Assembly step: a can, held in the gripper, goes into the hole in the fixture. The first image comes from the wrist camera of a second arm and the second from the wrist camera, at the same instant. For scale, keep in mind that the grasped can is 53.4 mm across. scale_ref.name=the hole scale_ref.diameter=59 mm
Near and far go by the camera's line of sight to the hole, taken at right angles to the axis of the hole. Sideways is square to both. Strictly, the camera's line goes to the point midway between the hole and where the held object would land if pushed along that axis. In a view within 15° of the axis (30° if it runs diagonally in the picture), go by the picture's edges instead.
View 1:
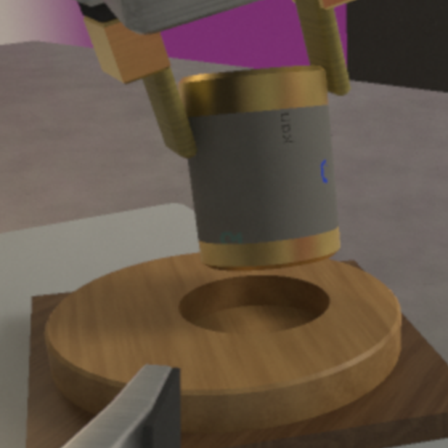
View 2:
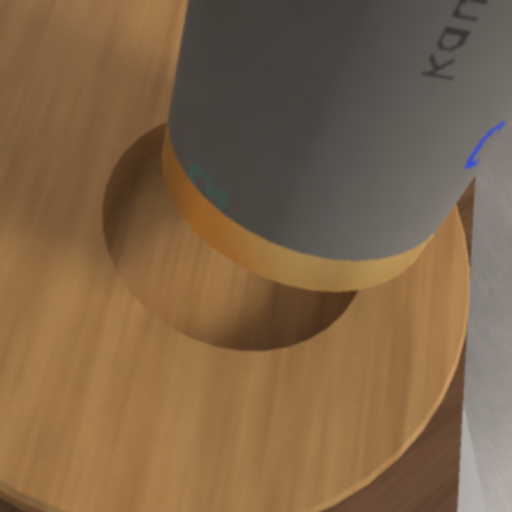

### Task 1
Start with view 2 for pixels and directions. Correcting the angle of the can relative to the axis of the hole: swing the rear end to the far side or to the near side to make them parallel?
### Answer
Near side

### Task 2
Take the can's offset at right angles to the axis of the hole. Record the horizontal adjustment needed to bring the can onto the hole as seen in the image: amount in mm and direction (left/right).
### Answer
7.4 mm left

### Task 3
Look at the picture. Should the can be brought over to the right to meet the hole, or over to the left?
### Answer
left

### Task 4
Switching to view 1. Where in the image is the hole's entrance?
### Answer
(254, 302)

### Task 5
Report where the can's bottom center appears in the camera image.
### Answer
(271, 257)

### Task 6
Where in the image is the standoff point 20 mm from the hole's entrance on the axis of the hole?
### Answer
(251, 253)

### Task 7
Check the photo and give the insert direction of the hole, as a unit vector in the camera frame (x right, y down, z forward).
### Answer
[0.01, 0.88, 0.47]

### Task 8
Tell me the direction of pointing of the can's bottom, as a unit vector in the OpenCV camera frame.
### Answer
[0.09, 0.95, 0.30]

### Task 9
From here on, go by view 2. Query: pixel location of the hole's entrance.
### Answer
(240, 224)

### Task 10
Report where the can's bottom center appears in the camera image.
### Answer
(297, 187)

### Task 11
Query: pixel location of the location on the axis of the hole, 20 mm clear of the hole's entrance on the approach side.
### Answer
(264, 166)

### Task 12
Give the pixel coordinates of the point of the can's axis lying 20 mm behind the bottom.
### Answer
(334, 98)

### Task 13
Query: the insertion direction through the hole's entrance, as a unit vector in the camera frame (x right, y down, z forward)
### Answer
[-0.22, 0.31, 0.93]

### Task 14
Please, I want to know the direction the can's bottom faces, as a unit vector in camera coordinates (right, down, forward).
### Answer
[-0.23, 0.49, 0.84]

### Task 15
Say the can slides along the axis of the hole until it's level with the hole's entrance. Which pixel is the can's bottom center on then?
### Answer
(272, 235)

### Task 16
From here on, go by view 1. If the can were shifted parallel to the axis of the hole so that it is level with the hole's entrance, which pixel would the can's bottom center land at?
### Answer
(273, 300)

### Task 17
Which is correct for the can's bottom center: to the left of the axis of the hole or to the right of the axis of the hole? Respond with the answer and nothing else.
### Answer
Right

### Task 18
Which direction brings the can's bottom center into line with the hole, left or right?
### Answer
Left

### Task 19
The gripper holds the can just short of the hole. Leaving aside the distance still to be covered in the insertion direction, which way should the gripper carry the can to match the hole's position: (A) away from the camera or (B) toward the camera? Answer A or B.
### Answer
B
